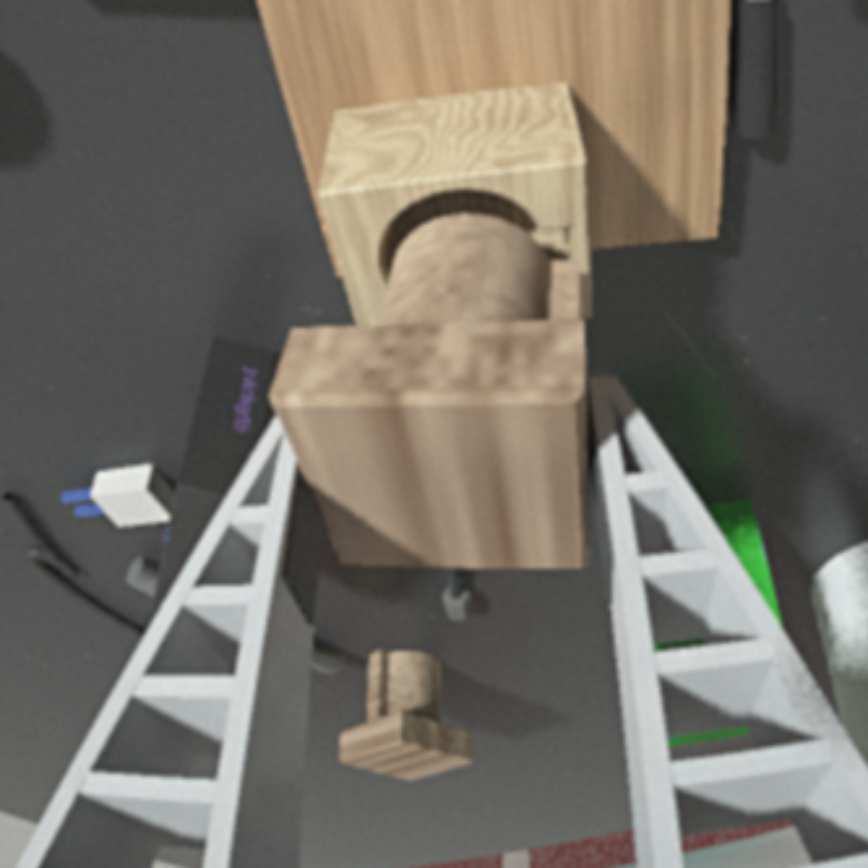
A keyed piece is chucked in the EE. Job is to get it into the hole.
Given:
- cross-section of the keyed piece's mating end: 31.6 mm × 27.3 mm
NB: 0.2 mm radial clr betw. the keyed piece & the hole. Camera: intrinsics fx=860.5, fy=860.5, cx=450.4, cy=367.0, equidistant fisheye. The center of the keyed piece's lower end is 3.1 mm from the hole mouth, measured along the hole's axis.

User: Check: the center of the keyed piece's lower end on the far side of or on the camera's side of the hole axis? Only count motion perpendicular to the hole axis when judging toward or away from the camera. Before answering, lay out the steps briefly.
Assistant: Leading end at x=472, y=279, hole at x=464, y=259
Gap along the axis ≈ 3.1 mm
Pushed straight in, it lands at x=472, y=268
Its miss has a component of 9.1 px away from the camera
Scale that way ≈ 4.5 px/mm
Offset = 9.1 / 4.5 = 2.0 mm
=> Far side
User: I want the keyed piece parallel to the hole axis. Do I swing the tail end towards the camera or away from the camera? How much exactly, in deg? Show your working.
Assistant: Leading end at x=472, y=279
30 mm back along its center line: x=454, y=412
If it were straight, that would be at x=477, y=415
The difference has a component of 2.6 px towards the camera
At about 4.48 px/mm, that's 2.6 / 4.48 = 0.6 mm
Its tail end leans asin(0.6 / 30) = 1° that way, so its leading end points away from the camera
=> Away, 1°
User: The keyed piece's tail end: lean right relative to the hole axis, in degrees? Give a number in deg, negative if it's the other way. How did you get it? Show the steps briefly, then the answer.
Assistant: Leading end at x=472, y=279
30 mm back along its center line: x=454, y=412
If it were straight, that would be at x=477, y=415
The difference has a component of 23.1 px left
At about 6.92 px/mm, that's 23.1 / 6.92 = 3.3 mm
Its tail end leans asin(3.3 / 30) = 6° that way, so its leading end points right
=> -6
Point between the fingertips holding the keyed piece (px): x=450, y=422
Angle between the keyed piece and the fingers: 6°
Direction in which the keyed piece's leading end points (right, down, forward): [0.11, -0.71, 0.69]
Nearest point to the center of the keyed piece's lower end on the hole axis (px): x=464, y=271
